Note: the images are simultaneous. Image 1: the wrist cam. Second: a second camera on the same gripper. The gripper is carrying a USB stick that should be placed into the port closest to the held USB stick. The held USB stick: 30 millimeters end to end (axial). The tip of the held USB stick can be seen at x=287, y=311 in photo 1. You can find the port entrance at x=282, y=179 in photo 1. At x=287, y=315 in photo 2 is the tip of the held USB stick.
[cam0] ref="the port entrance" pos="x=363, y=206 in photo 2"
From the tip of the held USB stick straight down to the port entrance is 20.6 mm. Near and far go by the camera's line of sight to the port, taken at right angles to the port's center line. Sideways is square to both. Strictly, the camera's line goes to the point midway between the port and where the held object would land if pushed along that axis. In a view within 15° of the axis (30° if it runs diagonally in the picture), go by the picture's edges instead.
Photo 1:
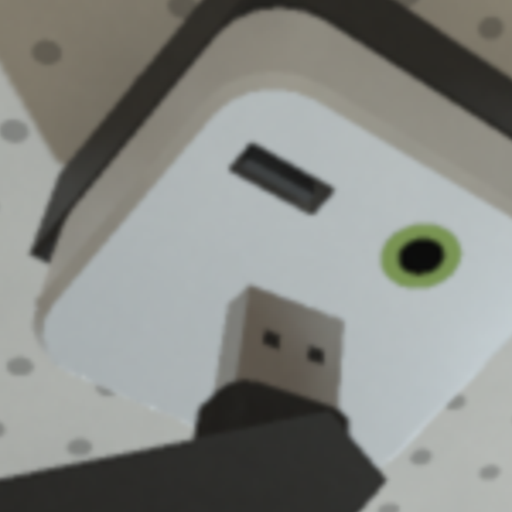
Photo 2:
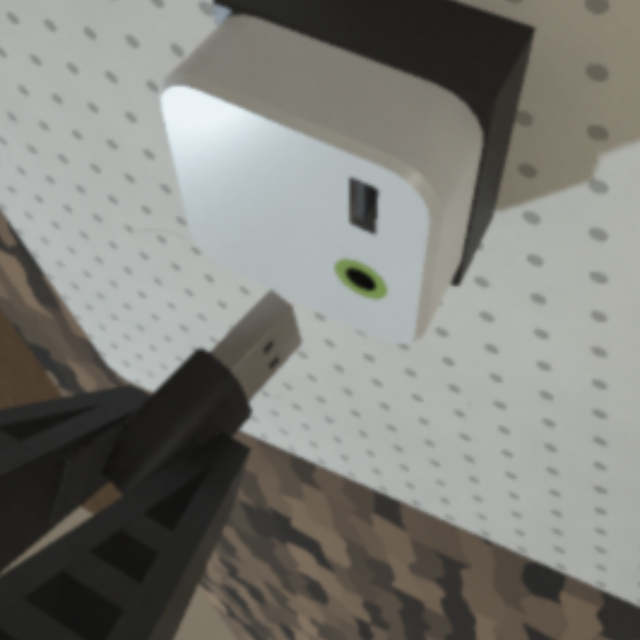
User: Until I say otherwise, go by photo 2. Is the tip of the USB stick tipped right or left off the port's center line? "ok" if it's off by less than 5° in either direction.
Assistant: Right
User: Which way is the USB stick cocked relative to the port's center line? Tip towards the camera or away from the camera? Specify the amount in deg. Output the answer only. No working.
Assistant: Towards, 9°
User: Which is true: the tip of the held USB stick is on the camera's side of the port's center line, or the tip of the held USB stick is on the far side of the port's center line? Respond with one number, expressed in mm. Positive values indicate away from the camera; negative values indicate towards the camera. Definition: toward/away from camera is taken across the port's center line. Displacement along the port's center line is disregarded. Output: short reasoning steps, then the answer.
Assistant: Photo 2: tip at x=287, y=315, port at x=363, y=206
Photo 1: tip at x=287, y=311, port at x=282, y=179
Let g be the gap along the axis, d the offset away from photo 2's camera, and s the offset to the right in photo 2
s ≈ -0.7 mm
In photo 2 it looks 19.1 mm out along the axis: 0.85 g + 0.53 d = 19.1
In photo 1 it looks 1.5 mm across the axis (right is positive): 0.64 d + 0.77 s = 1.5
Solving: g = 20.5 mm, d = 3.2 mm
=> 3.2
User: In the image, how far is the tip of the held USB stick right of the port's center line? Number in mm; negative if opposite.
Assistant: -0.7
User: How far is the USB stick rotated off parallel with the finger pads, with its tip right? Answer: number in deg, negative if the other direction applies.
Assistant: 13
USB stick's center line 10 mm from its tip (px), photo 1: x=277, y=394
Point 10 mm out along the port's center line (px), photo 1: x=278, y=229
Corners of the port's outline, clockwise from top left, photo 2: x=349, y=176, x=378, y=188, x=376, y=235, x=348, y=223
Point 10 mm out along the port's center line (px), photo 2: x=332, y=254
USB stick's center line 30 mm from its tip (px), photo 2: x=123, y=491
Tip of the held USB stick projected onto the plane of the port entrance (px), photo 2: x=354, y=213
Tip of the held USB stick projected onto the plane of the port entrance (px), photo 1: x=293, y=199
